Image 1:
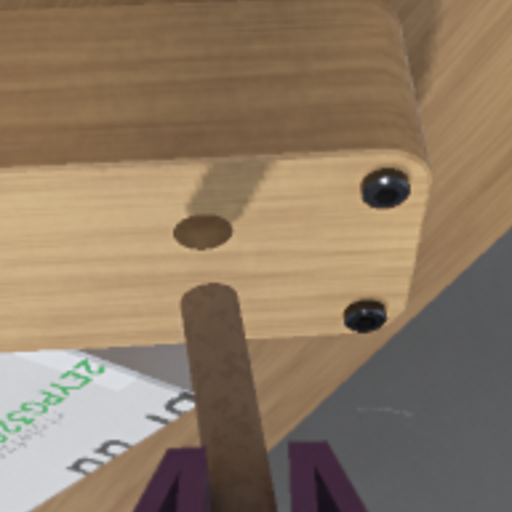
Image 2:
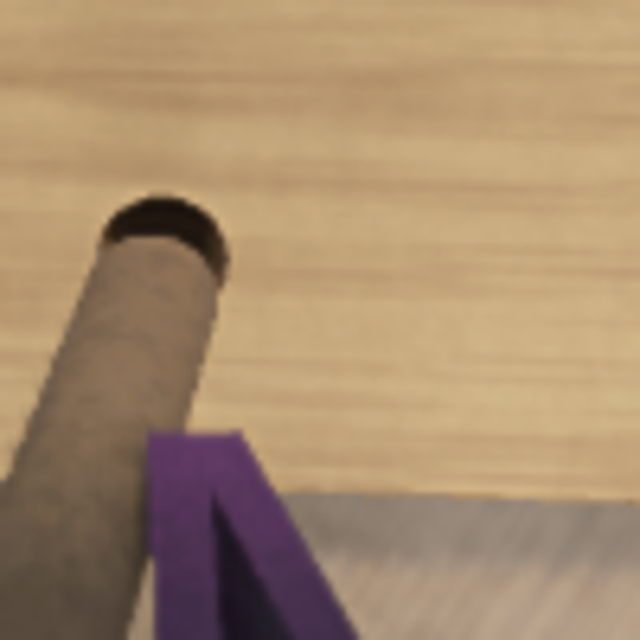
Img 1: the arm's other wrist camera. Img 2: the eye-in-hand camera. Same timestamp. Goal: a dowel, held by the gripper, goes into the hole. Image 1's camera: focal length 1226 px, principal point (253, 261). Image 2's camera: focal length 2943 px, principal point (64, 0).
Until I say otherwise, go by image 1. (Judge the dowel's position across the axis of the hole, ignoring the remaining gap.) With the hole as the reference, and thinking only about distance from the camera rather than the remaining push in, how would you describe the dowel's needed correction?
Closer to the camera
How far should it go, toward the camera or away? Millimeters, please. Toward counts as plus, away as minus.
+1 mm
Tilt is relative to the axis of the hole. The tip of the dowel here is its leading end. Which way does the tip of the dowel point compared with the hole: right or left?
Left
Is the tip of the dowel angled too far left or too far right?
Too far left
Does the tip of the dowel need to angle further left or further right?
Further right
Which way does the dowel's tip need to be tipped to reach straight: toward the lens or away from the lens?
Toward the lens, by 3°.
